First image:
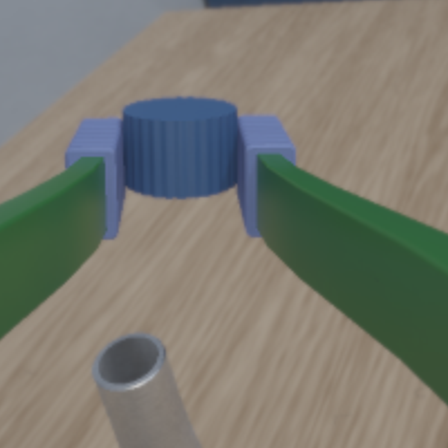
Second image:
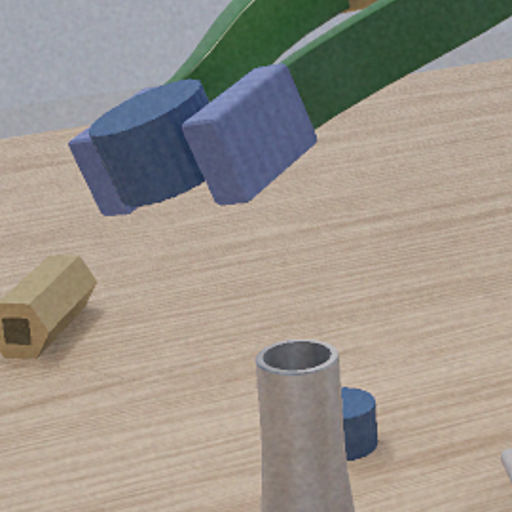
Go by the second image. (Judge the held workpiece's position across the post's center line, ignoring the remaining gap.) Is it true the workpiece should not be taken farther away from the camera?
Yes
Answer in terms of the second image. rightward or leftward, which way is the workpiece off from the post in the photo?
leftward
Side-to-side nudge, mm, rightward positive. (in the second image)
18.1 mm
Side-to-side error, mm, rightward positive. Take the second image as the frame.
-18.1 mm
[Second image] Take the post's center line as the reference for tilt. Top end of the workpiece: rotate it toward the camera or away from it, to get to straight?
Away
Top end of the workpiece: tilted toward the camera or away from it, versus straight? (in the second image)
Toward
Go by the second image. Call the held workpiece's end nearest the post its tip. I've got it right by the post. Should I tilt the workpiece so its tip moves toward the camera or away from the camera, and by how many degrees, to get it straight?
Tip toward the camera, 2°
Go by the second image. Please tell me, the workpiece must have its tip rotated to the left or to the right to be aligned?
To the left.
